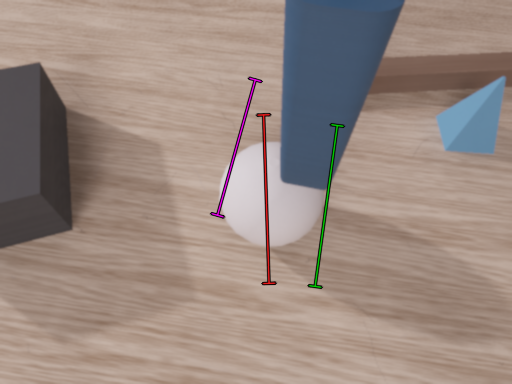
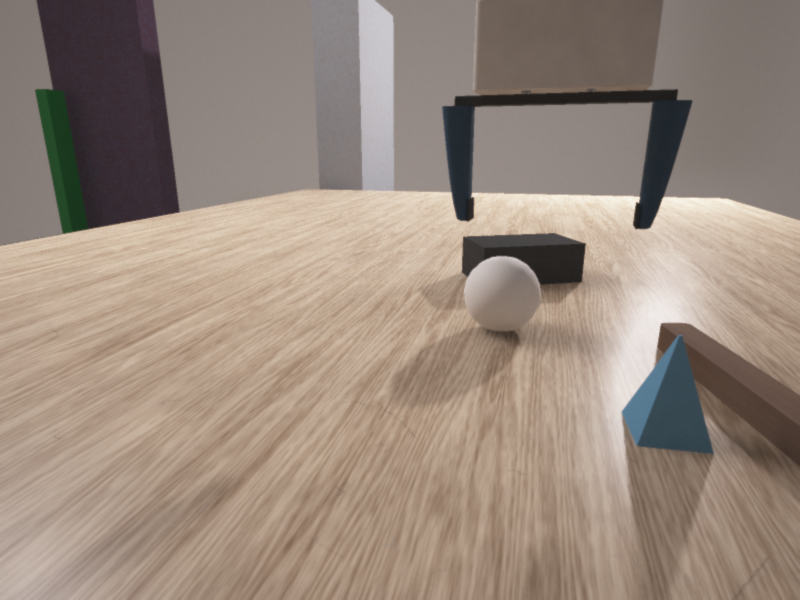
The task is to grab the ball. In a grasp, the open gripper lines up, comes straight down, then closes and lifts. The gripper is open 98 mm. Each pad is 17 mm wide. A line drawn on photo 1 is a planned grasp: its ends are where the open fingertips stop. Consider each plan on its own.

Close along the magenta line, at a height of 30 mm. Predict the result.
A finger hits the ball on the way in.

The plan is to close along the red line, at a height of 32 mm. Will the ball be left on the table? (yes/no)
no
